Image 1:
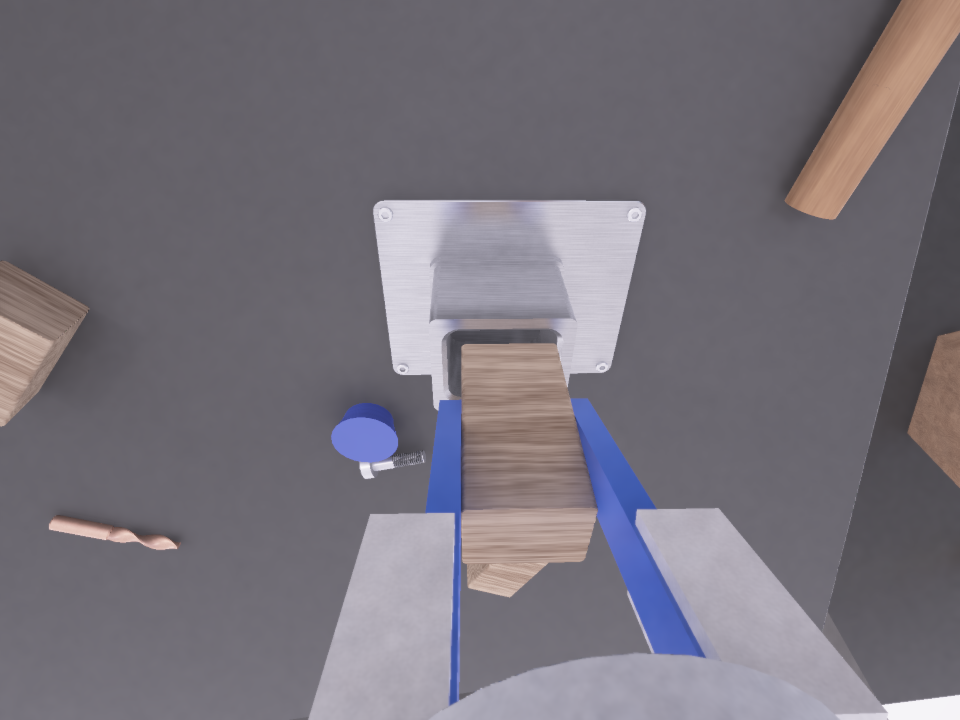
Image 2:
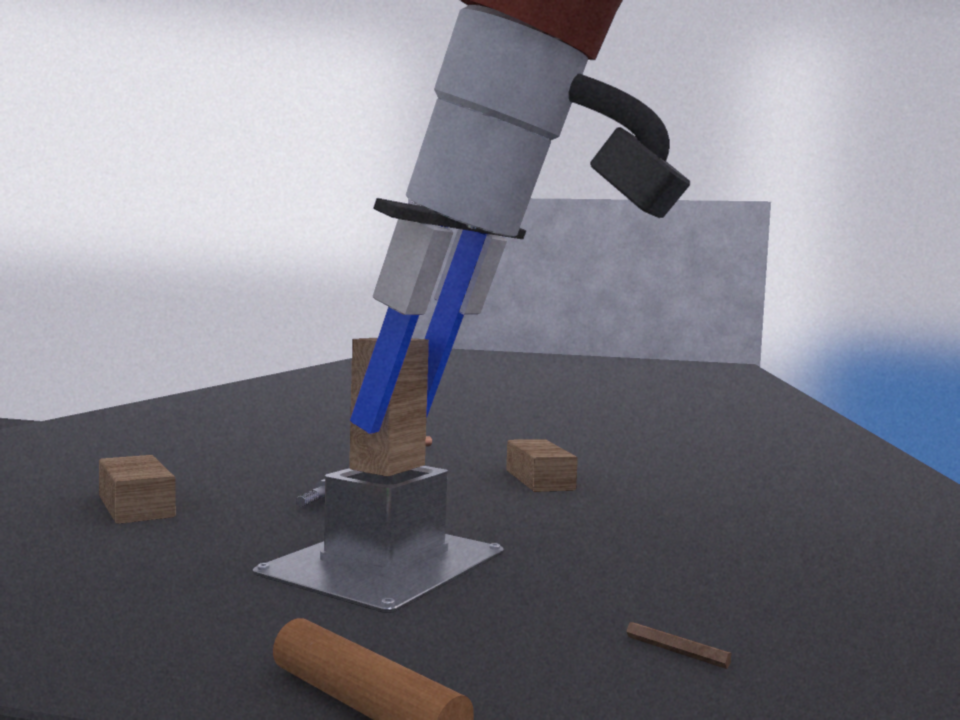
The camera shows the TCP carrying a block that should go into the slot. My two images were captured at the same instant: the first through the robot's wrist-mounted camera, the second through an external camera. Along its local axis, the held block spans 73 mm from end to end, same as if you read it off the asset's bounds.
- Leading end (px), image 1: x=507, y=371
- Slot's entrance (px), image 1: x=501, y=368
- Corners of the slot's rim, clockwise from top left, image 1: x=446, y=333, x=559, y=332, x=550, y=399, x=448, y=400
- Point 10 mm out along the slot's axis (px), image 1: x=502, y=384
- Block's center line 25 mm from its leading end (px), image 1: x=512, y=416
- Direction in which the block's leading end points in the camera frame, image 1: [-0.03, -0.62, 0.78]
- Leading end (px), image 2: x=387, y=467
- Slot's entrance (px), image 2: x=387, y=472
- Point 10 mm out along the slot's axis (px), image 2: x=388, y=455
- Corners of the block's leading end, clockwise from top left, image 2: x=347, y=469, x=387, y=458, x=426, y=465, x=387, y=476
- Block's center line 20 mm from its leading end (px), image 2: x=388, y=432
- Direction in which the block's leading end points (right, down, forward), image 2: [-0.04, 1.00, 0.09]
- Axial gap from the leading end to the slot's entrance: 4.0 mm
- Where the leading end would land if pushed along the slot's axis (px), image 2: x=387, y=473
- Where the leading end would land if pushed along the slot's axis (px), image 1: x=507, y=365
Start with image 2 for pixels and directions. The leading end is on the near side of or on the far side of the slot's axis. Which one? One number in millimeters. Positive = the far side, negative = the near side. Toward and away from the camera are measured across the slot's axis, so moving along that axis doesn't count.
-2.7
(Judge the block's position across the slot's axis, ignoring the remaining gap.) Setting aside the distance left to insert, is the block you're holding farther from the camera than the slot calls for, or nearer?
Nearer
